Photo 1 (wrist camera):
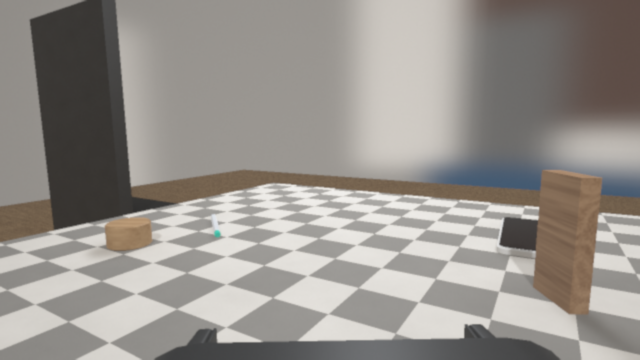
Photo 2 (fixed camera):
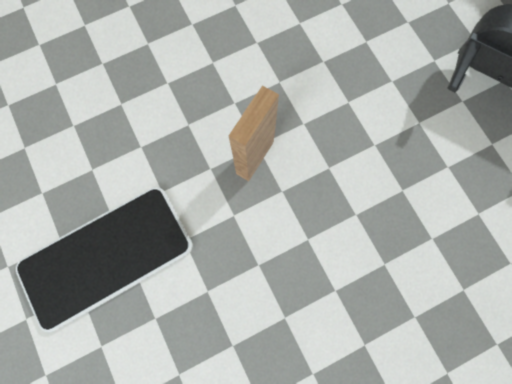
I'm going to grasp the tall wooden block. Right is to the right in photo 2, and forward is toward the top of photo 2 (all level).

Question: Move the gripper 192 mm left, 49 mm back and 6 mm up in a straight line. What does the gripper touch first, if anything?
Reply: The tall wooden block
